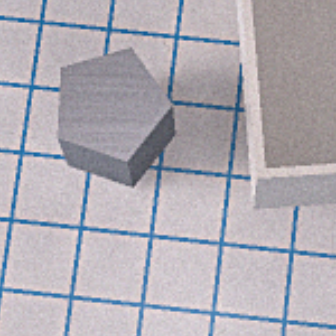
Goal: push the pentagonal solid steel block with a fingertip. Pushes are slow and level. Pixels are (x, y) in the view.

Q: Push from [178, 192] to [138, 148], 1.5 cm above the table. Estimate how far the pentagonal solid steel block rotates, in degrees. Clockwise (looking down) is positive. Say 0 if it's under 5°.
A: 0
